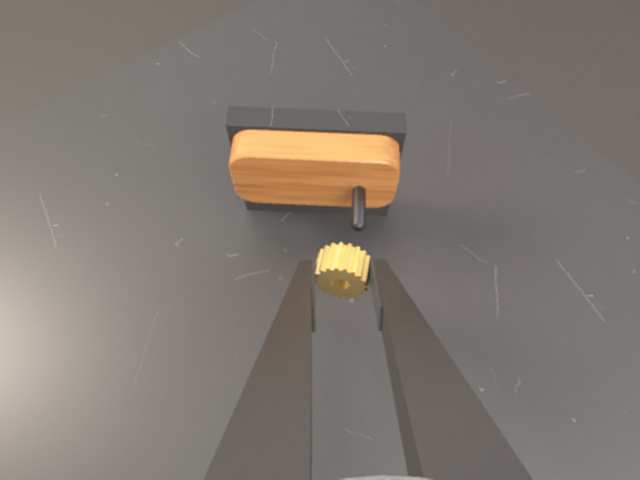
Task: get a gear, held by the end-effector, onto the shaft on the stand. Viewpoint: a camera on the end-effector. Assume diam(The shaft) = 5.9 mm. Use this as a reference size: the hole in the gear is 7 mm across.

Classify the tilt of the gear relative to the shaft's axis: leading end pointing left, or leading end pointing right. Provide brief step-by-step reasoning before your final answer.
Leading end at (345, 259)
10 mm back along its center line: (340, 280)
If it were straight, that would be at (344, 282)
The difference has a component of 3.3 px left
At about 2.59 px/mm, that's 3.3 / 2.59 = 1.3 mm
Its tail end leans asin(1.3 / 10) = 7° that way, so its leading end points right
=> Right

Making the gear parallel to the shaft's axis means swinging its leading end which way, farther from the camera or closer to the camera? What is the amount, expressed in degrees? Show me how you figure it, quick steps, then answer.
Leading end at (345, 259)
10 mm back along its center line: (340, 280)
If it were straight, that would be at (344, 282)
The difference has a component of 1.9 px closer to the camera
At about 0.97 px/mm, that's 1.9 / 0.97 = 2.0 mm
Its tail end leans asin(2.0 / 10) = 12° that way, so its leading end points farther from the camera
=> Closer, 12°

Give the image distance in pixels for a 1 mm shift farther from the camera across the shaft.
1.1

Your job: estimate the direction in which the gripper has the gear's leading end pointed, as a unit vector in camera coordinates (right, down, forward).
[0.19, -0.78, 0.60]

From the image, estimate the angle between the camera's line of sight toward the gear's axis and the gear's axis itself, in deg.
54°

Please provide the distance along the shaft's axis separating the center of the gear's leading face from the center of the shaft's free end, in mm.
13.3 mm

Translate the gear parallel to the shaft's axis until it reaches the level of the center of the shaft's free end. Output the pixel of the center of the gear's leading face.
(346, 229)
